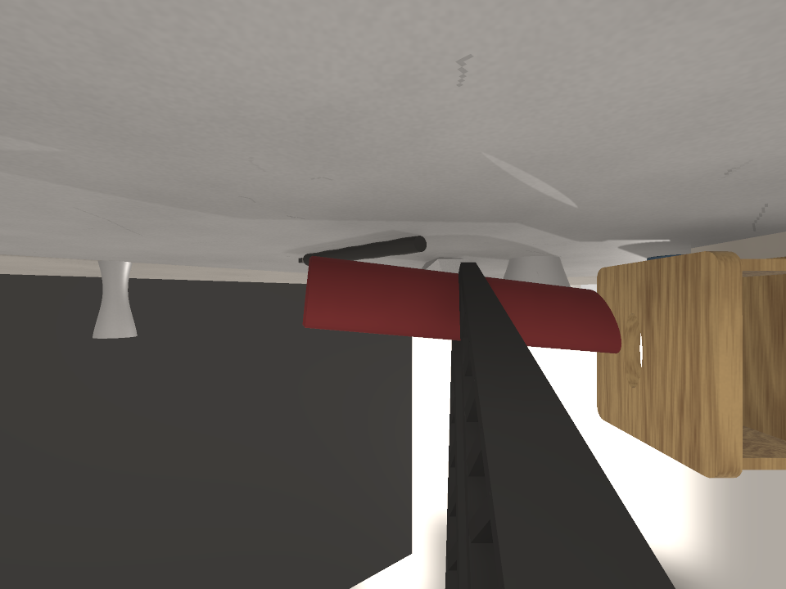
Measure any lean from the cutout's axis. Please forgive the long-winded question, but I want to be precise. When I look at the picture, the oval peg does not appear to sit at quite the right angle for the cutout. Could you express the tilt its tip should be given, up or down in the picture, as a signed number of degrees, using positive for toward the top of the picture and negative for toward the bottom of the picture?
+4.6°
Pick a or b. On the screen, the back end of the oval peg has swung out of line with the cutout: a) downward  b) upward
b
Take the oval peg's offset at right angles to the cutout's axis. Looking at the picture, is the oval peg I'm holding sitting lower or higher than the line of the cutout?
higher
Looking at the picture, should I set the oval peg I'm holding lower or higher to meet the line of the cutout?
lower
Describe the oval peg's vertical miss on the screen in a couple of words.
Too far up
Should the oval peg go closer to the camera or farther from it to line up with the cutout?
Farther
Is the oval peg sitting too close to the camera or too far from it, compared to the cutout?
Too close
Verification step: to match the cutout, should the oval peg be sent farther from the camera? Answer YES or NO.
YES
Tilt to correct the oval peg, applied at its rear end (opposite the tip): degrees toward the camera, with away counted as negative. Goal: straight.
-12.5°
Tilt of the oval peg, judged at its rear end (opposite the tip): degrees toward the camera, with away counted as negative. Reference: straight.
12.5°
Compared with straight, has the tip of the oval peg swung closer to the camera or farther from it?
farther
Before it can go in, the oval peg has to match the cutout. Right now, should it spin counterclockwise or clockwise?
clockwise
